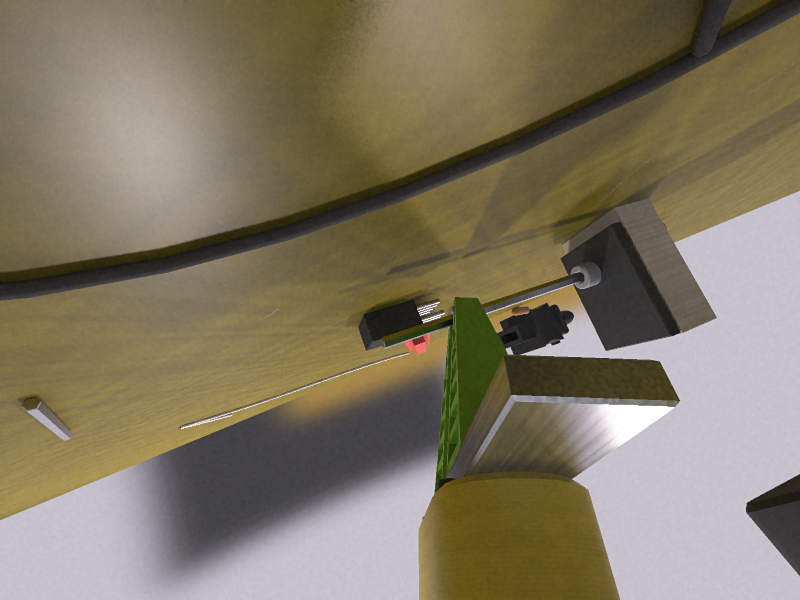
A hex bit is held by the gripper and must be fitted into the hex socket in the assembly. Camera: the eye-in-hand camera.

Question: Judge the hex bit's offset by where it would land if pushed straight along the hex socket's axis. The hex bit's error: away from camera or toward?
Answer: Toward the camera.
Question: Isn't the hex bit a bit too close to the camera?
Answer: Yes
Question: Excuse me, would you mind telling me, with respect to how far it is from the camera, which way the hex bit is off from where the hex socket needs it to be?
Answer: Too near the camera
